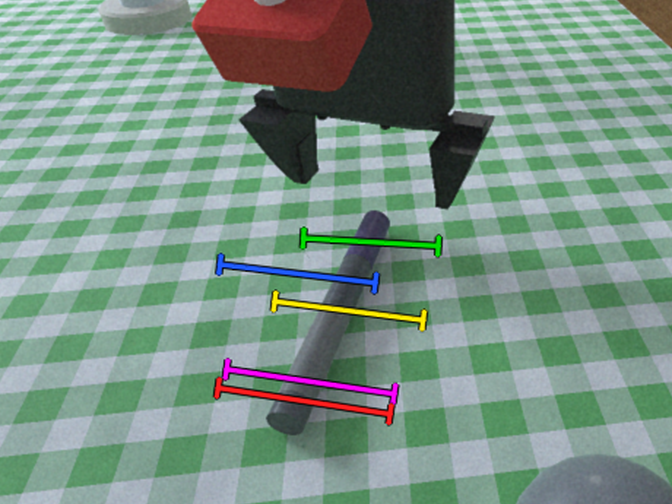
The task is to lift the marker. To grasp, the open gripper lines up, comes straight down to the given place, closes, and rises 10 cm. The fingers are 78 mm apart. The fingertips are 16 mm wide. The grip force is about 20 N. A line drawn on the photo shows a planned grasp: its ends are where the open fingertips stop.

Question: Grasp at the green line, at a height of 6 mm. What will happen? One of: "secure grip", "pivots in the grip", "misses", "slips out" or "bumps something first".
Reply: secure grip
